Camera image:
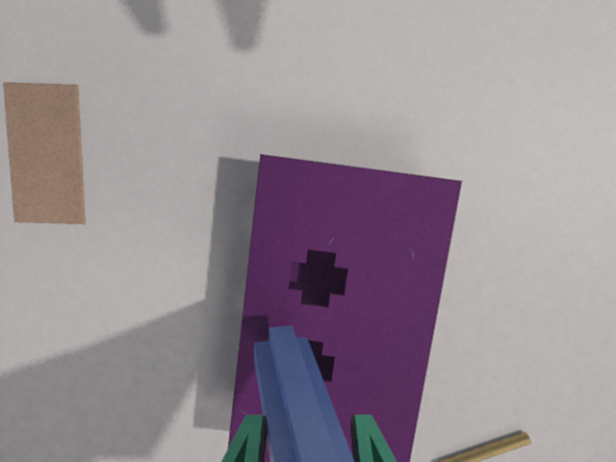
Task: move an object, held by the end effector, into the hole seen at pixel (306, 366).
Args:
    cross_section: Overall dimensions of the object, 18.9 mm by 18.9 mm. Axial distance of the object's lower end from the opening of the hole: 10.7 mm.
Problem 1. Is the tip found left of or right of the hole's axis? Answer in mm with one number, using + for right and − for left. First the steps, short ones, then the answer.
Tip at (280, 347), hole at (306, 366)
Gap along the axis ≈ 10.7 mm
Pushed straight in, it lands at (281, 336)
Its miss has a component of 26.6 px left
Scale that way ≈ 2.58 px/mm
Offset = 26.6 / 2.58 = 10.3 mm
Final answer: -10.3
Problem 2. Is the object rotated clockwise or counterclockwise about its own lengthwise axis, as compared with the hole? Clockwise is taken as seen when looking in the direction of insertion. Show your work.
Across its tip, its midline runs from (257, 350) to (302, 345)
Matched to the hole, that would run from (257, 347) to (302, 347)
So it's rolled about 7° counterclockwise
Final answer: counterclockwise
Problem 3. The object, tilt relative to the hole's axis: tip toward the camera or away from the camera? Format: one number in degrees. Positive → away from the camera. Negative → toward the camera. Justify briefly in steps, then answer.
If it were straight, the object would be seen about 24° from end-on
It's seen about 34° from end-on
Its back end leans 34 - 24 = 10° away from the camera, so its tip points toward the camera
Final answer: -10
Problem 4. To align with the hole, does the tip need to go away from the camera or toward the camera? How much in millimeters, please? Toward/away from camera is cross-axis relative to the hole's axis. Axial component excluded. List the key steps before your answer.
Tip at (280, 347), hole at (306, 366)
Gap along the axis ≈ 10.7 mm
Pushed straight in, it lands at (281, 336)
Its miss has a component of 28.1 px toward the camera
Scale that way ≈ 2.44 px/mm
Offset = 28.1 / 2.44 = 11.5 mm
Final answer: away, 11.5 mm
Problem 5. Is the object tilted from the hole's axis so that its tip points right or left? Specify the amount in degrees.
left, 13°
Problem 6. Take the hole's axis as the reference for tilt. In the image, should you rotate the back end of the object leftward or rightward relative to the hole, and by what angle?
Leftward, 13°
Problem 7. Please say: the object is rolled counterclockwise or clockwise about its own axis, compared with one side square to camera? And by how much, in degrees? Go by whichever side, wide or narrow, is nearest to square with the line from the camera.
clockwise, 13°
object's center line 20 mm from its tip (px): (289, 383)
